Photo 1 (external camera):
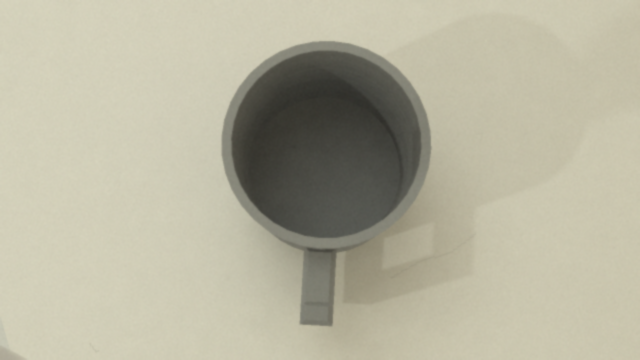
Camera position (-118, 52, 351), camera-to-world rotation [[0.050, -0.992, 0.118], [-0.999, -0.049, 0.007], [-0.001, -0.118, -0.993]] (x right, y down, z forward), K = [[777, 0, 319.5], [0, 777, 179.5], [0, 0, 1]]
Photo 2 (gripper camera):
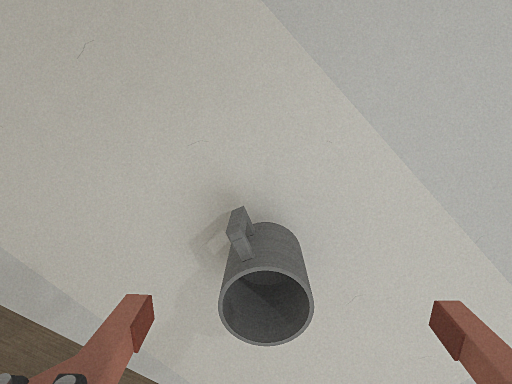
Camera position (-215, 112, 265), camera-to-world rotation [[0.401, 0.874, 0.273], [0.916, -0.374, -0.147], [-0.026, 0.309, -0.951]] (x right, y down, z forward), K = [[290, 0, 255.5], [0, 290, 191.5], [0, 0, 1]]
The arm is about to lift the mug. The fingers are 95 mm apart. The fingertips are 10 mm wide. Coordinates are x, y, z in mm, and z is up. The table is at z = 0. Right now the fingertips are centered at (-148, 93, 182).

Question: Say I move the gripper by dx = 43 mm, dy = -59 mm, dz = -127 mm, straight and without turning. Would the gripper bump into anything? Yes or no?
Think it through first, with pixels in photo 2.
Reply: Path of the gripper's tip: (290, 309) to (230, 264)
Height above the table: 182 mm to 55 mm
After 123 mm, a finger hits the mug at (298, 278).
Answer: Yes
